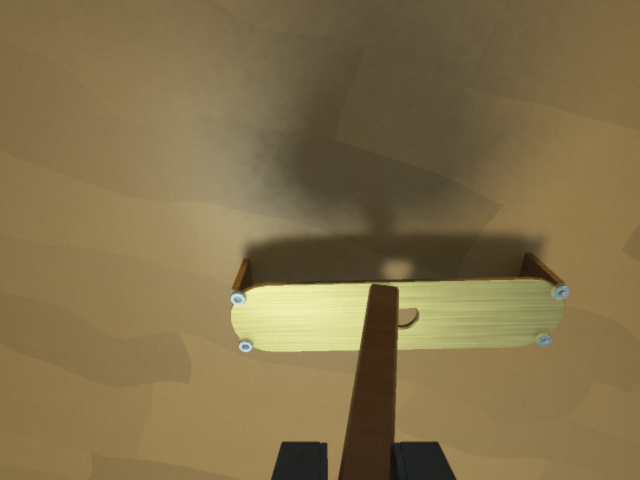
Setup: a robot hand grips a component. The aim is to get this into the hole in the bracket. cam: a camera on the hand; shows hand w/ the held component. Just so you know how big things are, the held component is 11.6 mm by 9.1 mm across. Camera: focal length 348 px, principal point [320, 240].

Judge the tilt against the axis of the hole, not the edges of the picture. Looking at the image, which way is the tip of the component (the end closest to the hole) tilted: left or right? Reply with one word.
right
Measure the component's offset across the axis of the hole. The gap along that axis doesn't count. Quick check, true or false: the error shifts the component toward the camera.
True
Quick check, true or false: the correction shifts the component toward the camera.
False
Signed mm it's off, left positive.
4.3 mm
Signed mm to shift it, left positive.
-4.3 mm
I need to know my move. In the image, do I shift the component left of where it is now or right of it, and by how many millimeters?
Right of it, 4.3 mm
